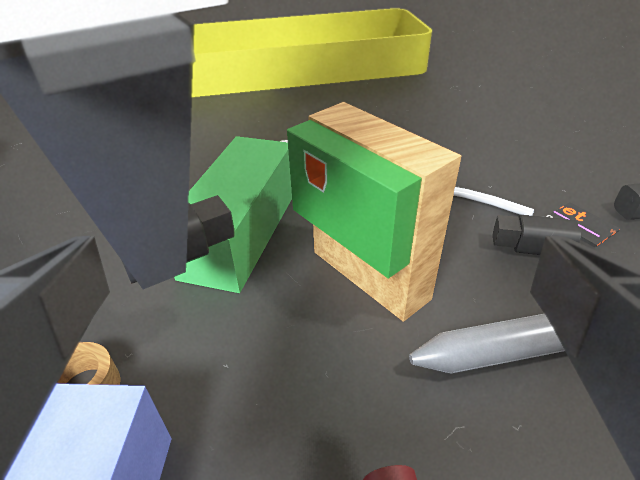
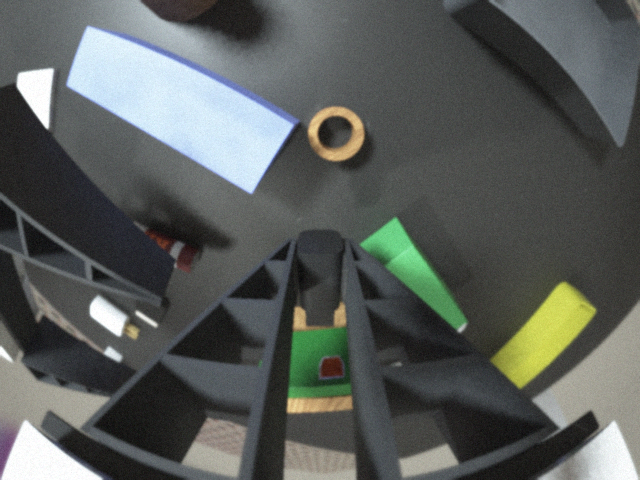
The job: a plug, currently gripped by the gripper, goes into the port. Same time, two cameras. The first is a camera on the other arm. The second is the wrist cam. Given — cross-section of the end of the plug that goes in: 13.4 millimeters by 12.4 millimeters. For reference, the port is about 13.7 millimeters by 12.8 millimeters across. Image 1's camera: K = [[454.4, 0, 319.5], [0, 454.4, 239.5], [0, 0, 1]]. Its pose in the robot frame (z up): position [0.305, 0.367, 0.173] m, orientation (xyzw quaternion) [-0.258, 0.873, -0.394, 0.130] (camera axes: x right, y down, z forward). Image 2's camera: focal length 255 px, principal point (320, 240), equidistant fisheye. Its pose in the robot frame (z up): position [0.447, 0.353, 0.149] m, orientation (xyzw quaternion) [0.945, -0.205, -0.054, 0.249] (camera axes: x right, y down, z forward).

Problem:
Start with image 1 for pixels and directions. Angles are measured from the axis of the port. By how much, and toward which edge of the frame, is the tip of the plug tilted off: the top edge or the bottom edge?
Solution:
6° toward the bottom edge
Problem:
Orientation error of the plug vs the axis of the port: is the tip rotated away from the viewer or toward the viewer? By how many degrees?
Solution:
toward, 7 degrees
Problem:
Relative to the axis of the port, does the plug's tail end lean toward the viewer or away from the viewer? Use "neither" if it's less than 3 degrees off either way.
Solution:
away
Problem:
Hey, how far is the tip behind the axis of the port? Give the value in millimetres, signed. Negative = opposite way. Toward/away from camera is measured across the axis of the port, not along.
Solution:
+0.6
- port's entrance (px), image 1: (315, 172)
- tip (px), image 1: (227, 217)
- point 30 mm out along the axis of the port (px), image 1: (257, 200)
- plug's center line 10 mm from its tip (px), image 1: (202, 226)
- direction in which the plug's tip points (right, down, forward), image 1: [0.85, -0.36, 0.39]
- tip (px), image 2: (320, 316)
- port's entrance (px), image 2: (331, 367)
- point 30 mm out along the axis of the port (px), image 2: (324, 335)
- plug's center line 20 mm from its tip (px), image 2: (320, 282)
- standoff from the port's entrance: 43.7 mm
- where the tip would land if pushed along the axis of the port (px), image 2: (331, 365)
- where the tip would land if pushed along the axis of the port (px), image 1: (315, 174)
